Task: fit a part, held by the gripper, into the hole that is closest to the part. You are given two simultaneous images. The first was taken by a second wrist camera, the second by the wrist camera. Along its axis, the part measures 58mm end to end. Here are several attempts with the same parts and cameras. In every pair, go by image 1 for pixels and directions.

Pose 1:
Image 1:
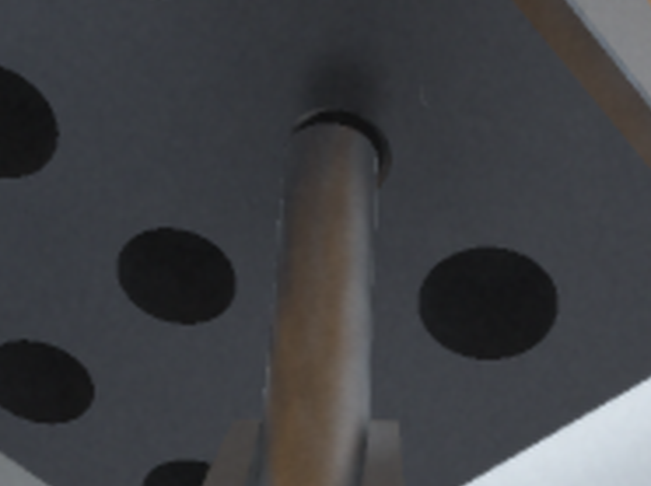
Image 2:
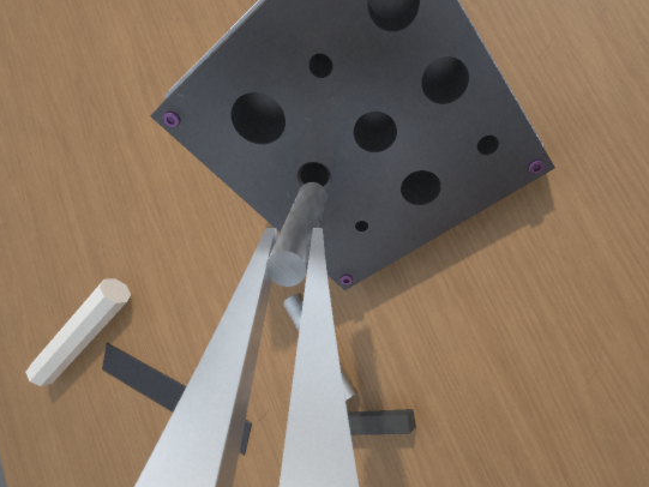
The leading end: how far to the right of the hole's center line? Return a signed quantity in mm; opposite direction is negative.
-0.7
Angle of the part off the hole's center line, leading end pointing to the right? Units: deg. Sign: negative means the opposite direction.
-4
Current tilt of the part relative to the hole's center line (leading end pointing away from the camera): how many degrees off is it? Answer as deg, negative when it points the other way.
-12
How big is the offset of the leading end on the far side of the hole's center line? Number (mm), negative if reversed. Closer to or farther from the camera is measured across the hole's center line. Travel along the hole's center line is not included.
-3.9
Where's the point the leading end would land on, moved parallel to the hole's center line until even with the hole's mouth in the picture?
(336, 127)

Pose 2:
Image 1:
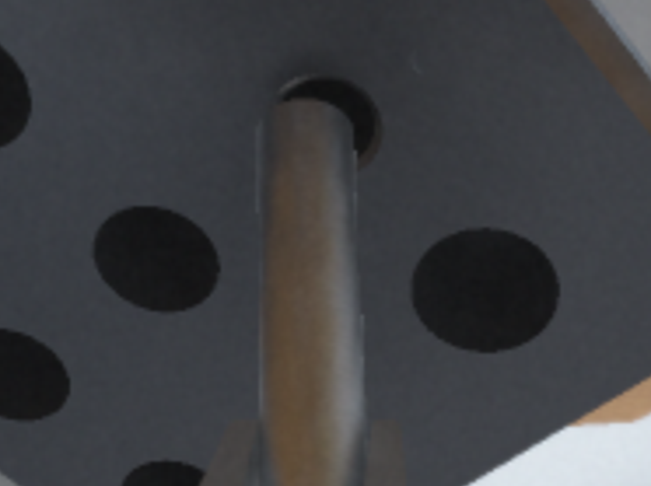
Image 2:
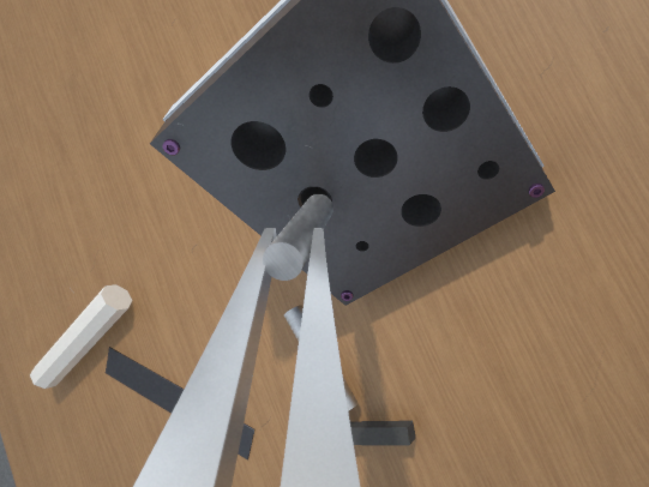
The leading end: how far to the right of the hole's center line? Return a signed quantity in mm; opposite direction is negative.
-2.1
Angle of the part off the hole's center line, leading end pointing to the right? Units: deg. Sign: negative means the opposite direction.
-11
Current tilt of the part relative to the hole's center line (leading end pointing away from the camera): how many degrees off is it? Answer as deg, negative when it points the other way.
-19
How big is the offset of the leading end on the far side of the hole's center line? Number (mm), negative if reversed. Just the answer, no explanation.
-0.5
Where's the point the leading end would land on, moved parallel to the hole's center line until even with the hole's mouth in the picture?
(309, 119)

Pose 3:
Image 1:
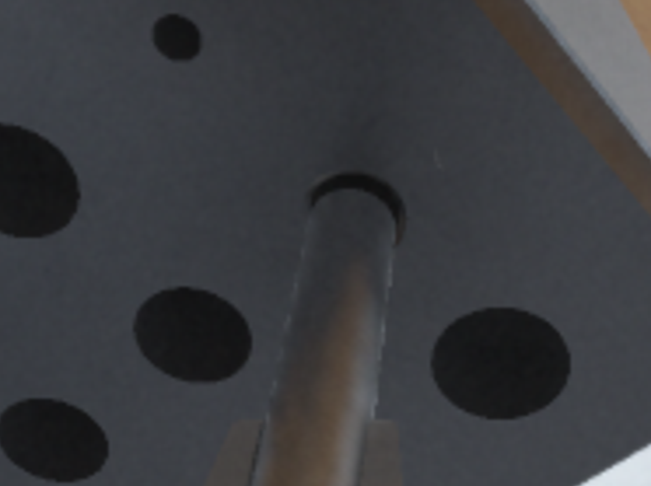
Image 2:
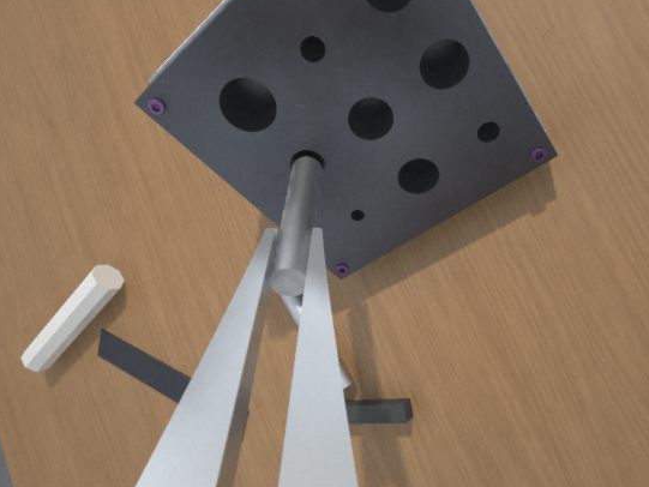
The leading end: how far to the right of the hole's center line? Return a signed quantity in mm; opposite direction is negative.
0.0
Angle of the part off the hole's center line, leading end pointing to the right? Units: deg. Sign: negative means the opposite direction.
0
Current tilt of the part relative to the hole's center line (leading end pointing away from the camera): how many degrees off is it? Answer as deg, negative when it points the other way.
0
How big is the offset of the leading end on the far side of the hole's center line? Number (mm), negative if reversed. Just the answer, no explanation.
0.0
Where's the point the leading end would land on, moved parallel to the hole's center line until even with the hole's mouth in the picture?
(353, 217)
